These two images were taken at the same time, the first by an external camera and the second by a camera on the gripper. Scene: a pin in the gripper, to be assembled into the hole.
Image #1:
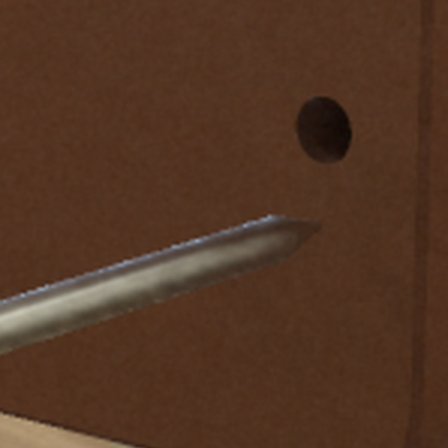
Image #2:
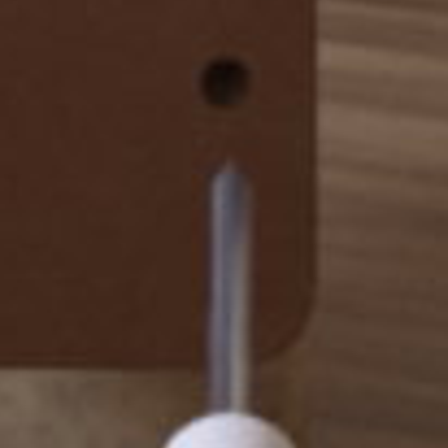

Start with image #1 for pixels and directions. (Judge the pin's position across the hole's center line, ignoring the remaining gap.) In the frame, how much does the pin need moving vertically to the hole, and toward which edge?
6 mm, toward the top edge

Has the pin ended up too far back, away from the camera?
Yes

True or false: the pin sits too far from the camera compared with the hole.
True
